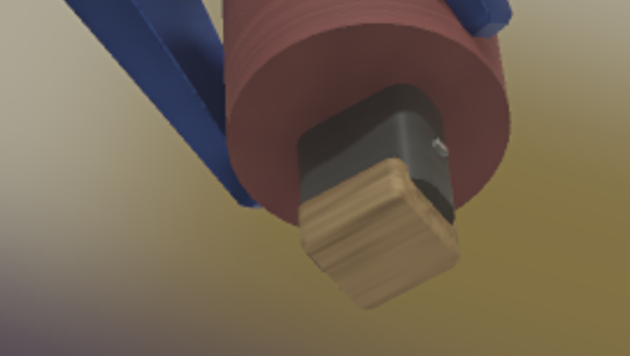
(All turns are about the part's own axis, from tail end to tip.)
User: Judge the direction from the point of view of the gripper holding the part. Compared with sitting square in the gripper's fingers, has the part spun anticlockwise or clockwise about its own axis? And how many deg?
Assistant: 11° anticlockwise
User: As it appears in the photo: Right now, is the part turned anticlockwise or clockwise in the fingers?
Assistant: clockwise
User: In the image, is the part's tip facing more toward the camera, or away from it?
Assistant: toward
